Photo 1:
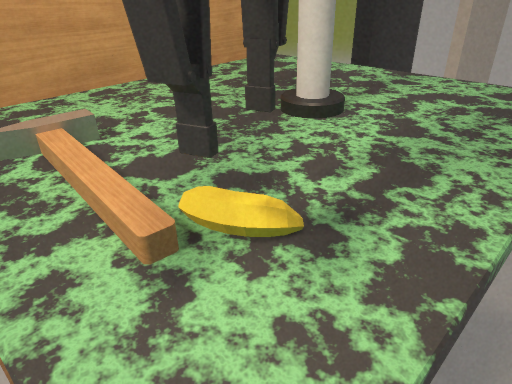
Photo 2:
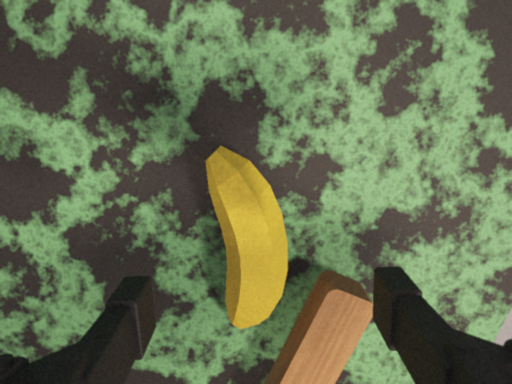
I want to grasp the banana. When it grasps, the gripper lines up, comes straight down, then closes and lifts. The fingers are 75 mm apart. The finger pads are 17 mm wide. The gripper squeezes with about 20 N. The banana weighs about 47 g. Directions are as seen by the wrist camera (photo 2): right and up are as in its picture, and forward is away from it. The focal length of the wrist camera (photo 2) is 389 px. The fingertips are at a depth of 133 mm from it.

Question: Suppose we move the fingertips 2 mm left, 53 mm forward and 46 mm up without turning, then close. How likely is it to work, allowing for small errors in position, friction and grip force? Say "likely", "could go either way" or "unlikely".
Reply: could go either way

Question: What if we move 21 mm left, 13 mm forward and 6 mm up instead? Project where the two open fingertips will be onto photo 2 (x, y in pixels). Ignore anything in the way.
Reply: [108, 277] and [307, 270]
